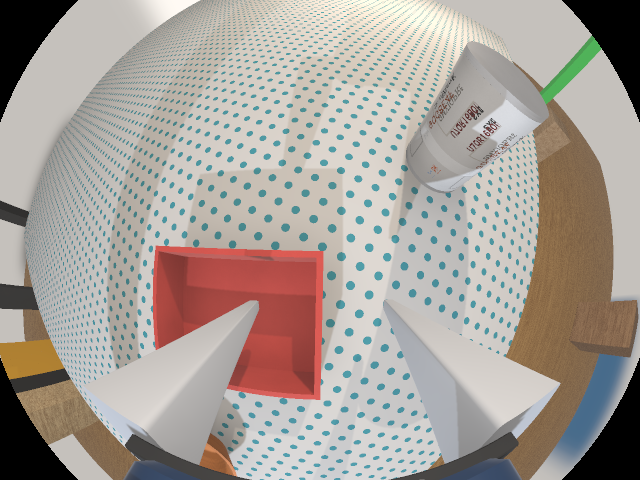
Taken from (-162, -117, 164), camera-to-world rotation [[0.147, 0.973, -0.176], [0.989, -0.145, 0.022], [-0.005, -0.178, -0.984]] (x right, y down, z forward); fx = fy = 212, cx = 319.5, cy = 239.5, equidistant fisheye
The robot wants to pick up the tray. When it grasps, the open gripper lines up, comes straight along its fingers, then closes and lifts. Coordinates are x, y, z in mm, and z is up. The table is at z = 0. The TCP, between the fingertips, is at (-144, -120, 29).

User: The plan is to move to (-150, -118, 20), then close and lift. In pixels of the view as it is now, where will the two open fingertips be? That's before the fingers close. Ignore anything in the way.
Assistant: (263, 294) and (380, 293)

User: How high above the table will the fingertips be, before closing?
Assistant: 20 mm

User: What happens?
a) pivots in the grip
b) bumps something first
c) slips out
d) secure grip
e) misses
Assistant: d
